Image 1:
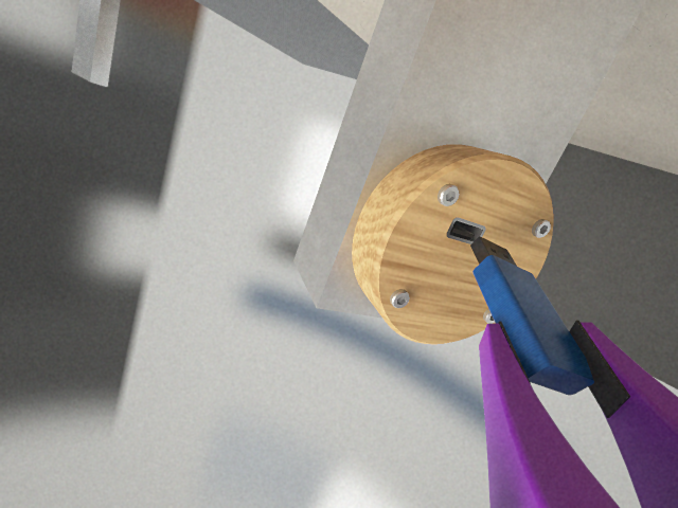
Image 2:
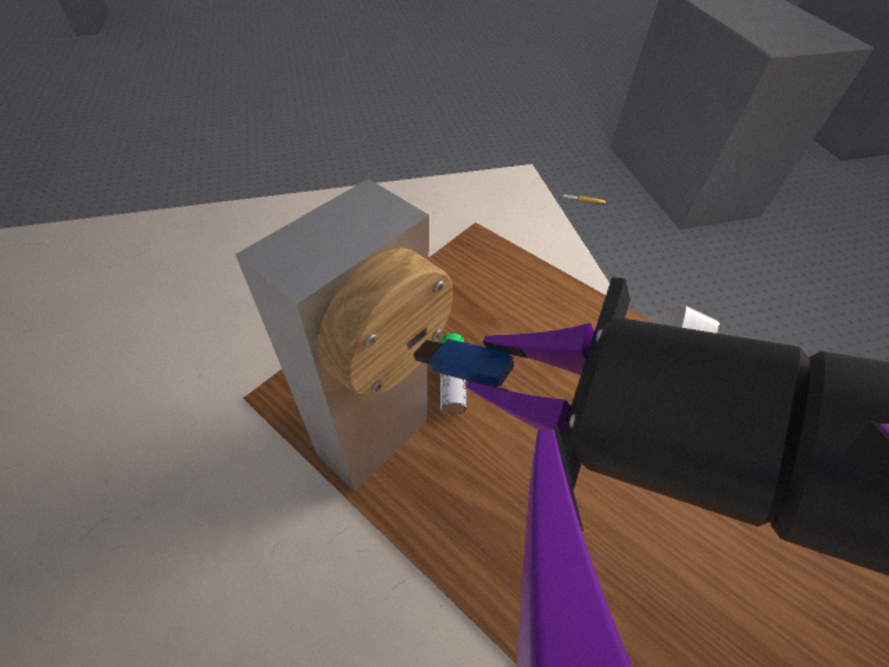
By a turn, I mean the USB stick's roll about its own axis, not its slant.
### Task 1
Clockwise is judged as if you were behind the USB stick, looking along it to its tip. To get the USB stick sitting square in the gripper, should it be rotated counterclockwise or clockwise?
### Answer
counterclockwise

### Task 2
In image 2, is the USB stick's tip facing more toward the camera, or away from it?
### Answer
away

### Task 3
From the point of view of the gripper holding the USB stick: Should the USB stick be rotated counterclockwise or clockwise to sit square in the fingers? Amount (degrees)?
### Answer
counterclockwise, 29°
